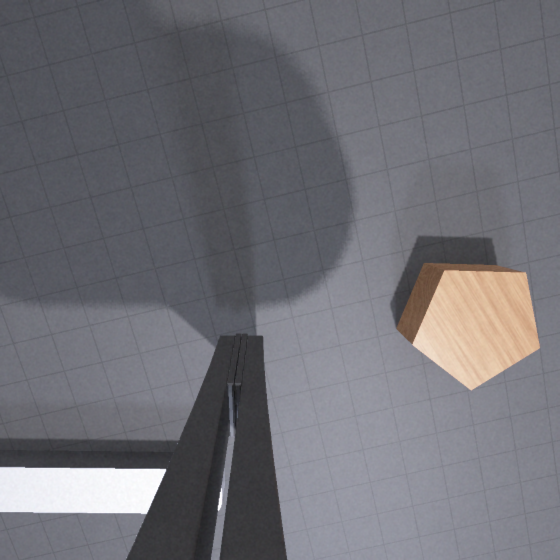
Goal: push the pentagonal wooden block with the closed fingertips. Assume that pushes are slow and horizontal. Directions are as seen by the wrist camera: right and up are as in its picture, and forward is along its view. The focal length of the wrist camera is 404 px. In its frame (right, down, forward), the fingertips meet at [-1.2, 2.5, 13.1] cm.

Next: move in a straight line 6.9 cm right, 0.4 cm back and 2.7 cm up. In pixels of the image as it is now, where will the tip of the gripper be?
[462, 271]

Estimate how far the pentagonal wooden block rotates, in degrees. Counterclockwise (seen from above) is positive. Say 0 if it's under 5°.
-22
